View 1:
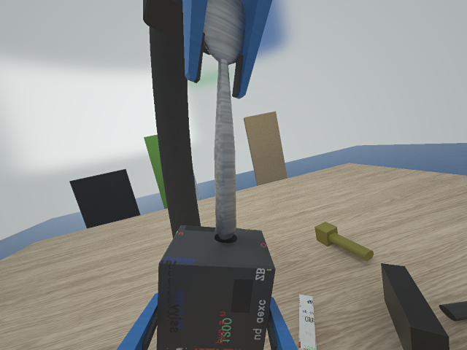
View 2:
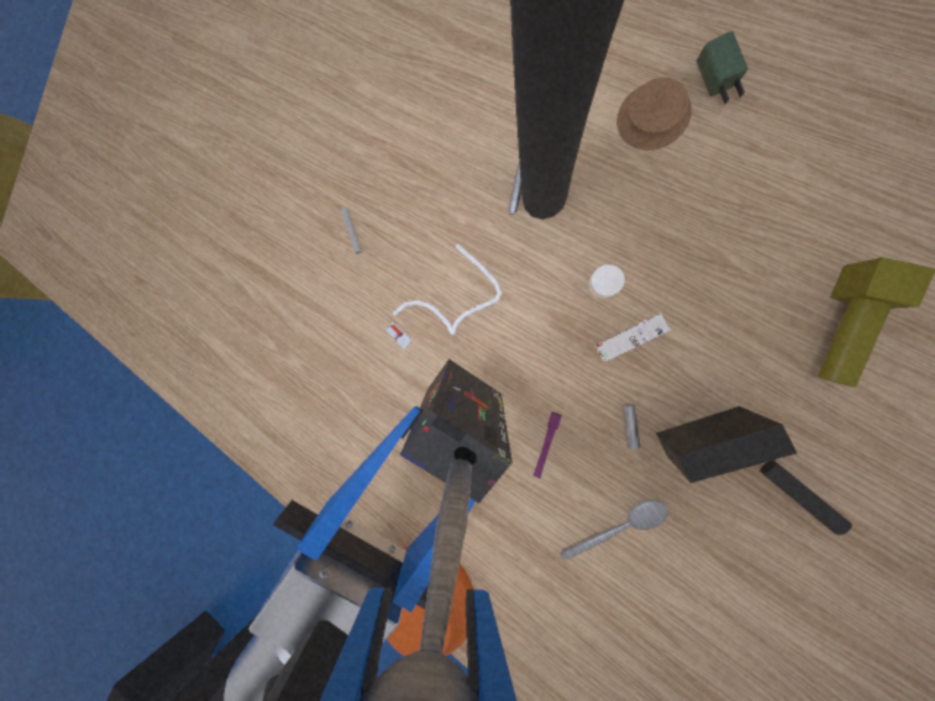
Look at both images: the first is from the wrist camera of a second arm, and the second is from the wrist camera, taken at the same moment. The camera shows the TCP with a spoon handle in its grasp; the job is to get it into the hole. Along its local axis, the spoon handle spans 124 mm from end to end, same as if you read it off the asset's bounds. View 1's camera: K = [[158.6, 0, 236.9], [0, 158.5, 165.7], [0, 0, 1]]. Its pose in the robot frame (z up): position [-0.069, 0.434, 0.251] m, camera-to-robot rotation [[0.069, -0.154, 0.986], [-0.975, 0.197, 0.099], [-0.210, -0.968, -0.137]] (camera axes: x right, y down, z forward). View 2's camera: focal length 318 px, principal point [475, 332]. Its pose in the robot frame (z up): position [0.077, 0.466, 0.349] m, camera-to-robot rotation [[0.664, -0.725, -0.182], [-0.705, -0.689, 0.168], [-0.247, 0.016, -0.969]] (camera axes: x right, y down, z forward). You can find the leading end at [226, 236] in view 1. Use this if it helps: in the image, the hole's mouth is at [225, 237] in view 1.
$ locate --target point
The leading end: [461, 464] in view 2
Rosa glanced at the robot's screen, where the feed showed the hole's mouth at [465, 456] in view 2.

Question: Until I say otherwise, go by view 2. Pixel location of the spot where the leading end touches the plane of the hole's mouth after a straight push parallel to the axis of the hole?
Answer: [461, 461]
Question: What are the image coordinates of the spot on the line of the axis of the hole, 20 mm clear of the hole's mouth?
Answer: [463, 485]
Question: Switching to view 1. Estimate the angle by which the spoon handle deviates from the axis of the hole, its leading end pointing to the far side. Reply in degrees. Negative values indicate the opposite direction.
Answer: -7
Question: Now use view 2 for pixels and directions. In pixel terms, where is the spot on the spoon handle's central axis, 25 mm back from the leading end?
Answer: [456, 494]
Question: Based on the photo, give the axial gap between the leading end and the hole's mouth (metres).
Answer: 0.0023
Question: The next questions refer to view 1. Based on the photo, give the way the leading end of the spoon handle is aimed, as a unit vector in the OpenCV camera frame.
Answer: [0.01, 1.00, 0.04]
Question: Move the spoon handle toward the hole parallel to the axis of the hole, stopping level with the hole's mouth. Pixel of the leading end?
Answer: [225, 241]
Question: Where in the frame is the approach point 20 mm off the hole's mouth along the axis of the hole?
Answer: [229, 200]
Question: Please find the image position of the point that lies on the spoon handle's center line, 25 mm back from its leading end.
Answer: [225, 185]
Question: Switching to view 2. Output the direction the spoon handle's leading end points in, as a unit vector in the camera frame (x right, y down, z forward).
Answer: [0.03, -0.06, 1.00]
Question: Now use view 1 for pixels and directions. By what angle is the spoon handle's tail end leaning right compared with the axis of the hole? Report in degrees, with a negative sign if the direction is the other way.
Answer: -6
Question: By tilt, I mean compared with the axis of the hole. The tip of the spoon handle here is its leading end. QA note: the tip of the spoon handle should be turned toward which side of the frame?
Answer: Left
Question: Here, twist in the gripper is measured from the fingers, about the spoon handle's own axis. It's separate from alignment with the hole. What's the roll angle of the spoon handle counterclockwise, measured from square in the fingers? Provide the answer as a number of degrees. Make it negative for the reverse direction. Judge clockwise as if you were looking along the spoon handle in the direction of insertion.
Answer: 0
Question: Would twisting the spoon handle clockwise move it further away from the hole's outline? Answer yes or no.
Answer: No
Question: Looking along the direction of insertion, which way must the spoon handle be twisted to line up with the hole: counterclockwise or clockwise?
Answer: clockwise
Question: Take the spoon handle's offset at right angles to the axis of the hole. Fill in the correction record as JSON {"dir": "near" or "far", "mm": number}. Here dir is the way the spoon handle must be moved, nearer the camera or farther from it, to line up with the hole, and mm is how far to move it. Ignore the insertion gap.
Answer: {"dir": "far", "mm": 3.0}
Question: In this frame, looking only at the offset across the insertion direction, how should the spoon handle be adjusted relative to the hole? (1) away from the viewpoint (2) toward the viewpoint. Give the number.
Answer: 1
